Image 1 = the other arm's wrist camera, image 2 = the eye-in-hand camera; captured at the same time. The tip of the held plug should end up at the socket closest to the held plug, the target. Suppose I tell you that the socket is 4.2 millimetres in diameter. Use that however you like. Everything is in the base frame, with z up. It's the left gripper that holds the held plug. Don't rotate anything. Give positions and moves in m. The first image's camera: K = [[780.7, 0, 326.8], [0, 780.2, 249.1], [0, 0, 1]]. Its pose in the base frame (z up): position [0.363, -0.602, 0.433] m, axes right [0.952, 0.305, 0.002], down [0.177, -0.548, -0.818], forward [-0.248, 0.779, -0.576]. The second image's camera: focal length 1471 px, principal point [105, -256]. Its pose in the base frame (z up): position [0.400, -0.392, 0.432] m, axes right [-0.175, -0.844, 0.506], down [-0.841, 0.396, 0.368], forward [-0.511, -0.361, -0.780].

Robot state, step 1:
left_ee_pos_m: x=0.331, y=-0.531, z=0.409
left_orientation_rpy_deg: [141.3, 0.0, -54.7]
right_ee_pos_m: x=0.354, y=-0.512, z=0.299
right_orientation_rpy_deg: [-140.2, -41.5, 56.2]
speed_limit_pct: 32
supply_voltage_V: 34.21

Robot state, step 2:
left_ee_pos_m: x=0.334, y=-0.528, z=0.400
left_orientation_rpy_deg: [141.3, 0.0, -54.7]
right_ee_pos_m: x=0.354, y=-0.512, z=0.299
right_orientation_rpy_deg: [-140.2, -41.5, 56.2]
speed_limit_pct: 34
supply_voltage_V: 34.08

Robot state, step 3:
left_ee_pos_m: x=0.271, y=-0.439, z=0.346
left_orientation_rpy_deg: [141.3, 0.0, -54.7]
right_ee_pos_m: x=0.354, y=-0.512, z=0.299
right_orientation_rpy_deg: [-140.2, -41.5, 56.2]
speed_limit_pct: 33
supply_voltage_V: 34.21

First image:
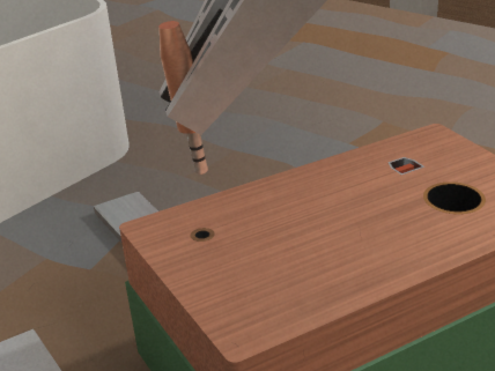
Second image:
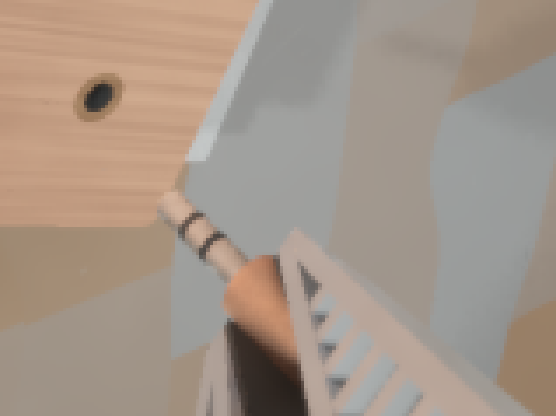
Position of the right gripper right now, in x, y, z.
x=0.354, y=-0.512, z=0.299
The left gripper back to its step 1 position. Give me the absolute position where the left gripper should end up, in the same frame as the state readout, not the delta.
x=0.331, y=-0.531, z=0.409
